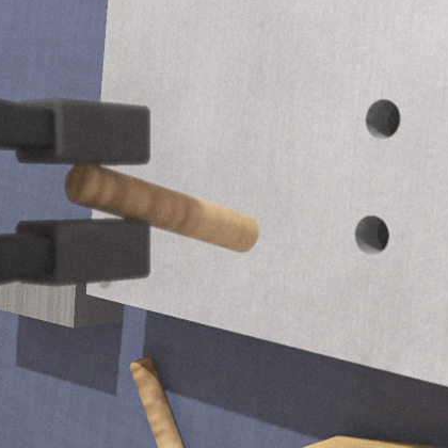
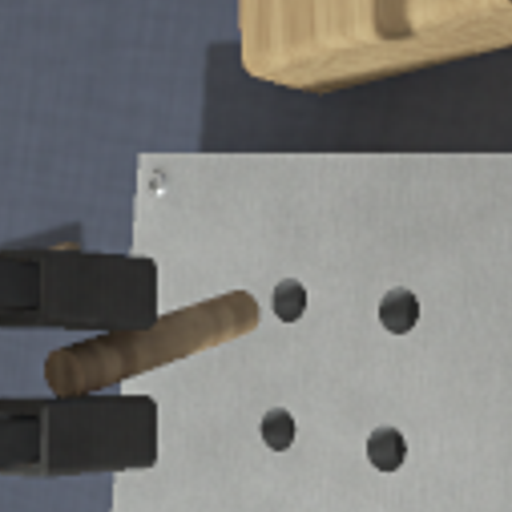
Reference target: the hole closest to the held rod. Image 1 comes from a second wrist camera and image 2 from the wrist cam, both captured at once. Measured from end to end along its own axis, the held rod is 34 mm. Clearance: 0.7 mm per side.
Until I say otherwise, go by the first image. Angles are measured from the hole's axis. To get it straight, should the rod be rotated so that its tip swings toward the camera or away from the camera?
Away from the camera

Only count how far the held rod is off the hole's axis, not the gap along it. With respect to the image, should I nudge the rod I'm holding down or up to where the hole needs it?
down

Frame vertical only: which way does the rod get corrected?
Toward the bottom

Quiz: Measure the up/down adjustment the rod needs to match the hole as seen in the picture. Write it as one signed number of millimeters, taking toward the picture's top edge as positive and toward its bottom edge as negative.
-1 mm

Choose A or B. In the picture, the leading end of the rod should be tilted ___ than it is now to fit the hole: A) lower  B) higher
B

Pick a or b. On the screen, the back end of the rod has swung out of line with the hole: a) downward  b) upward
b

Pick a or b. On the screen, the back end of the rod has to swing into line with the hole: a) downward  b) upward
a
